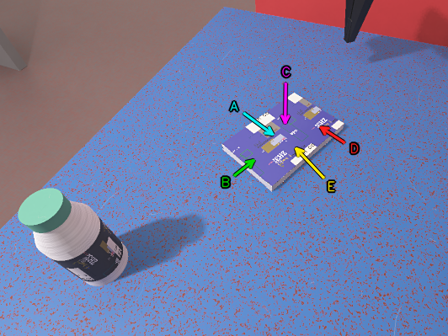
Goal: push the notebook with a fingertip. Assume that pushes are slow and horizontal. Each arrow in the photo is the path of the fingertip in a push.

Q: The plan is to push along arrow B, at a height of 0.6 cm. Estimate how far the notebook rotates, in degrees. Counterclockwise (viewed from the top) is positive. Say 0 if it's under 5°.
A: 0
